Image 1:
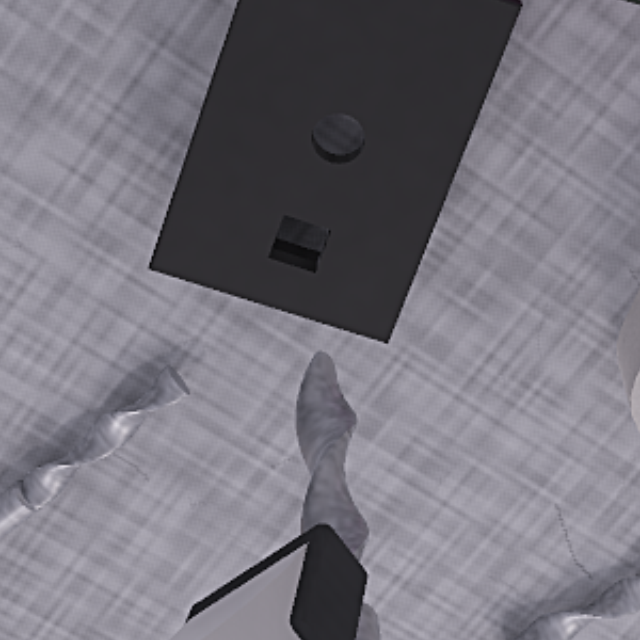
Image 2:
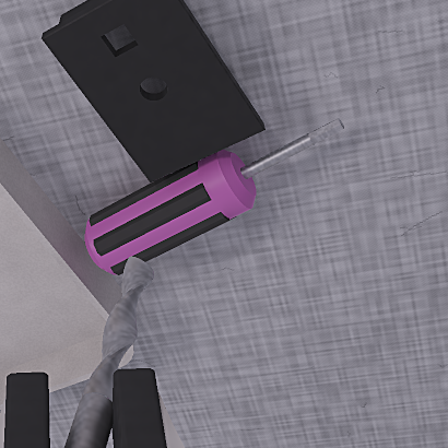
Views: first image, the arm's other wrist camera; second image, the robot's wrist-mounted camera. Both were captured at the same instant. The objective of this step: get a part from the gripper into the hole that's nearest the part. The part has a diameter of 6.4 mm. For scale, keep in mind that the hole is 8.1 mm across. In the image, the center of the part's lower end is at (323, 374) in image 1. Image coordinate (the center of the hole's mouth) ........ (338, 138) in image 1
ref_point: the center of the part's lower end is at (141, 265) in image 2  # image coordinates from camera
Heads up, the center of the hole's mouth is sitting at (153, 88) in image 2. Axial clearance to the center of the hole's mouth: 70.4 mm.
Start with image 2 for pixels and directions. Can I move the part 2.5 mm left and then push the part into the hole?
No. That move goes the wrong way. Tilt the part's back end 11.3° right, pivoting on its leading end. Shift the part 2.5 mm right. Then push it straight in.
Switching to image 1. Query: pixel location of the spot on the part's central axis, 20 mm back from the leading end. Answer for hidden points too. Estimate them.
(333, 506)
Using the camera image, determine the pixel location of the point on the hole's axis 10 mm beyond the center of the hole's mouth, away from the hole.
(335, 161)
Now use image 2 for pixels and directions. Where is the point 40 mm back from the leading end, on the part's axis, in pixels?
(89, 433)
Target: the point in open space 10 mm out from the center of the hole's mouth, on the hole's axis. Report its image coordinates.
(153, 107)
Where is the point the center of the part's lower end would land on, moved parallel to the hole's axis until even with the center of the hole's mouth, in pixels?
(144, 89)
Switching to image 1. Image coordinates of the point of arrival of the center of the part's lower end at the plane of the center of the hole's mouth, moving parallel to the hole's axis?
(350, 150)
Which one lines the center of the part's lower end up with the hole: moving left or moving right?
Left
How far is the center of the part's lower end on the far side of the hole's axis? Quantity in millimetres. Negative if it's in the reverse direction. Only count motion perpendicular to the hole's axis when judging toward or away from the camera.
1.5
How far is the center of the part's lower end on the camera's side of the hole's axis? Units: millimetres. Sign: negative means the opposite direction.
-1.5
